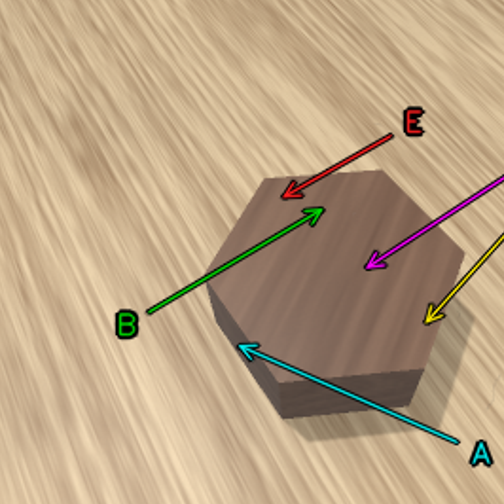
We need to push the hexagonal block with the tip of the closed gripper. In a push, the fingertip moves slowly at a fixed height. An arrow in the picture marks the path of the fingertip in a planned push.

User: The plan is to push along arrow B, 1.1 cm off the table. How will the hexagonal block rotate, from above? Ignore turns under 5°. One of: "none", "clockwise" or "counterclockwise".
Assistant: clockwise
